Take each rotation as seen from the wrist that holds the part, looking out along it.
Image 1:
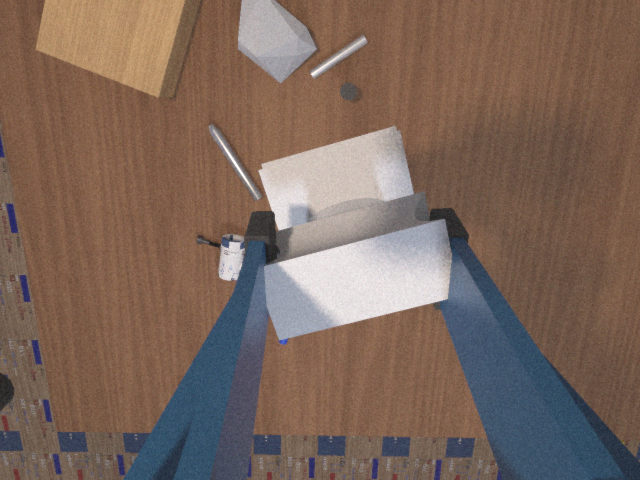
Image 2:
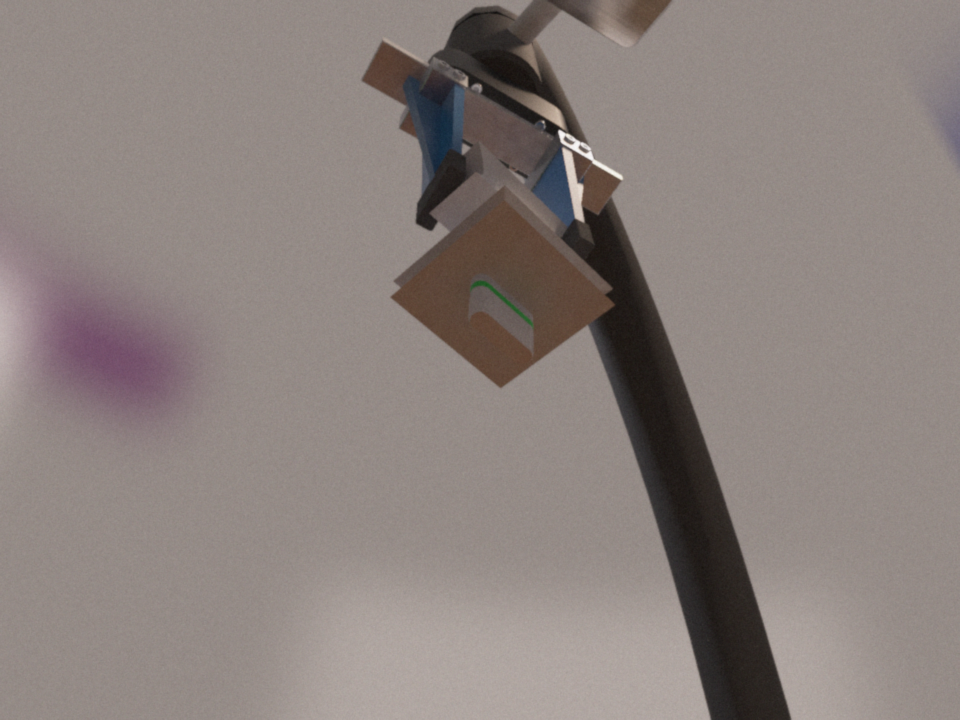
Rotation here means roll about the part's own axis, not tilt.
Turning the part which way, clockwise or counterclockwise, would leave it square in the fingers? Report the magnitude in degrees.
Clockwise, 15.0°
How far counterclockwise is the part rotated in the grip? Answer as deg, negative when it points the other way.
+15.0
